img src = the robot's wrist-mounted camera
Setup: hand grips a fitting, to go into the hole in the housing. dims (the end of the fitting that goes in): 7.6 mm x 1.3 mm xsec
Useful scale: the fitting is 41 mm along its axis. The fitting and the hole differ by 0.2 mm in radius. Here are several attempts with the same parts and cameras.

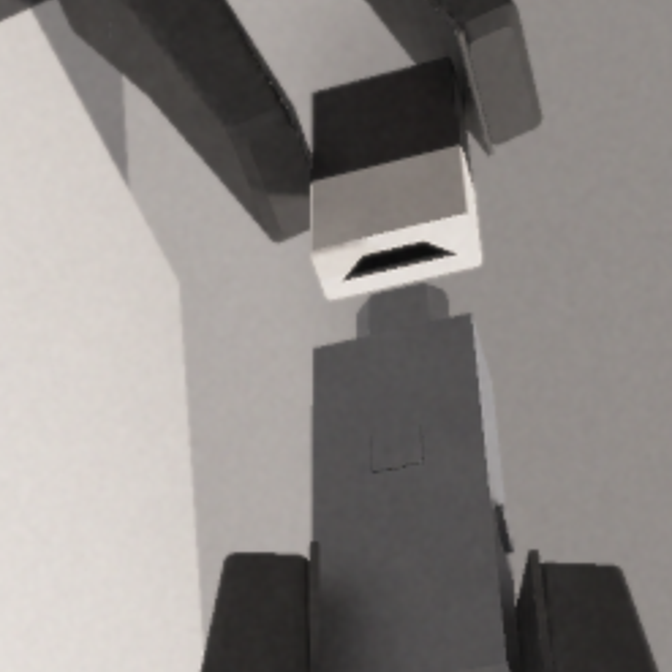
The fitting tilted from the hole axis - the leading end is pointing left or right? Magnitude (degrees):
0°
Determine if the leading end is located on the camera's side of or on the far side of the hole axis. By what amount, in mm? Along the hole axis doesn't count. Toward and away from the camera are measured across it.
0 mm
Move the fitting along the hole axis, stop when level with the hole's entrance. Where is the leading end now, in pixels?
(397,259)
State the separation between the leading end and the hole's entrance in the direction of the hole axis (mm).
4

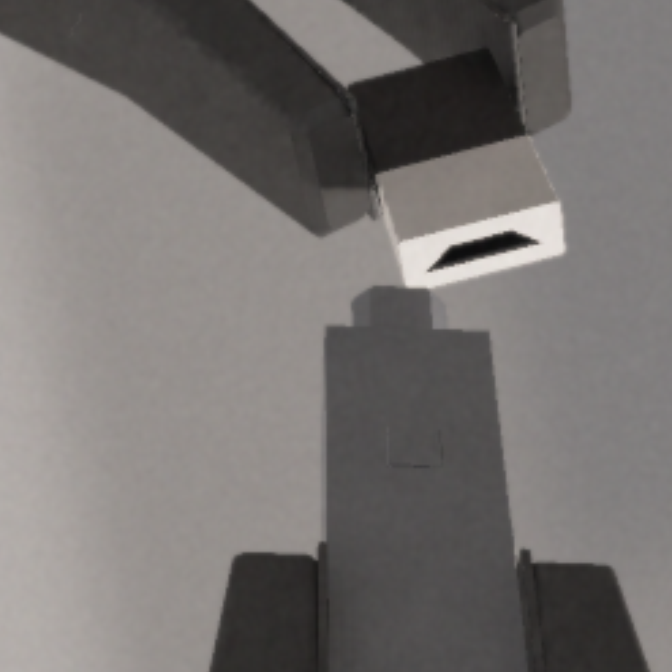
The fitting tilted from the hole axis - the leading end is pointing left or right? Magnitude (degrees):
9° right
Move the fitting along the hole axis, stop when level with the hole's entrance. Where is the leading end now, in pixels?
(391,268)
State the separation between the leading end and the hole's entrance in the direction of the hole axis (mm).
3

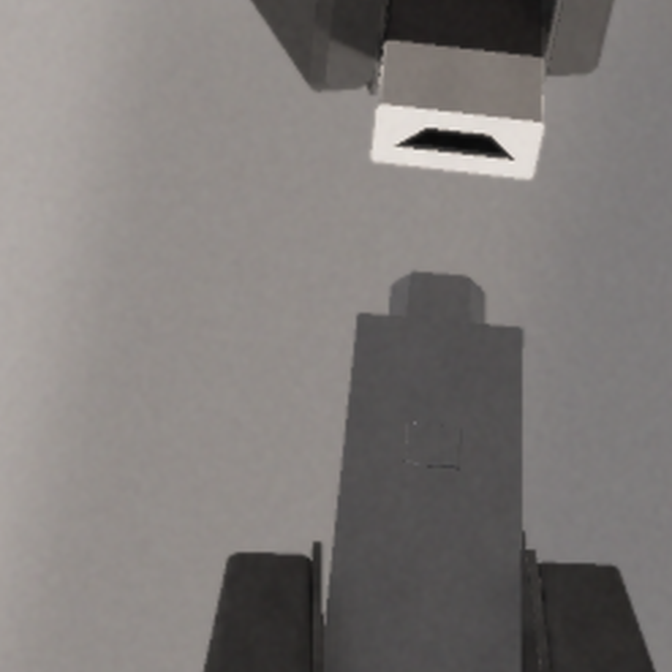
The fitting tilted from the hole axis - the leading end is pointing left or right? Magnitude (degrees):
0°
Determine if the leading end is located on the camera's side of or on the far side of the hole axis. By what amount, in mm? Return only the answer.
6 mm to the far side
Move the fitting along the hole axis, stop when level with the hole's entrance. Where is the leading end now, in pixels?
(443,204)
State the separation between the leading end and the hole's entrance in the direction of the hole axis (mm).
10

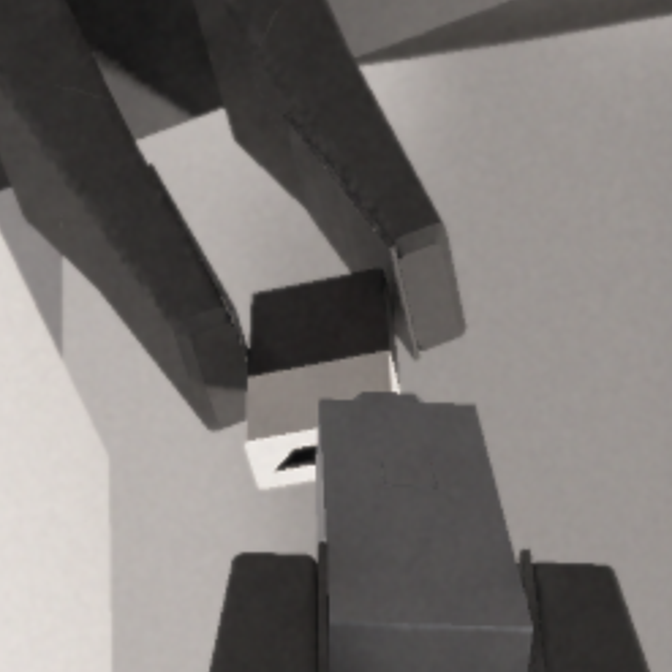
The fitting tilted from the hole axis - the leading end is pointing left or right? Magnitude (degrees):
1° left
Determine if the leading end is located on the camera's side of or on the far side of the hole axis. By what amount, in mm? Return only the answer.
6 mm to the camera's side
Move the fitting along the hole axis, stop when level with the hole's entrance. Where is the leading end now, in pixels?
(387,396)
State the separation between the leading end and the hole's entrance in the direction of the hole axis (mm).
0

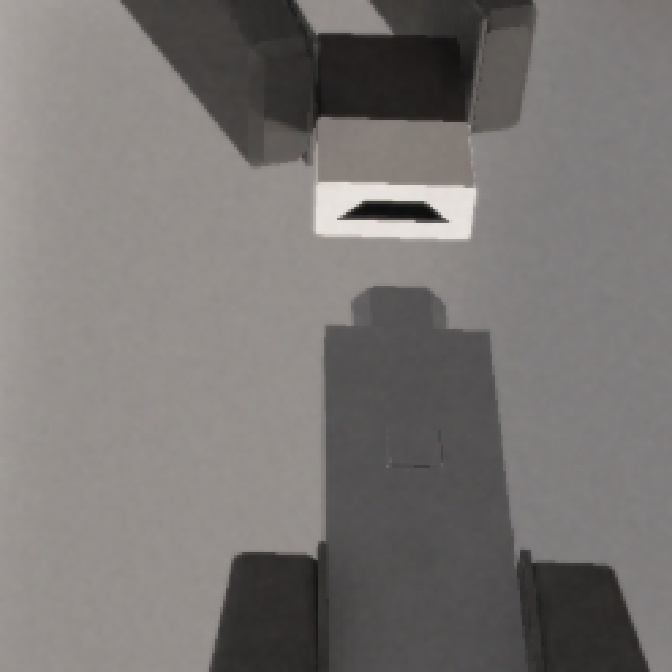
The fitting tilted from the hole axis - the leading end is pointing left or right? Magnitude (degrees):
0°
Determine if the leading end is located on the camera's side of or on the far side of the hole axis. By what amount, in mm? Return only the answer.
0 mm
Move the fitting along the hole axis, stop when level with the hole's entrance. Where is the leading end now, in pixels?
(394,211)
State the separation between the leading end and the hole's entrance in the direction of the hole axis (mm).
11
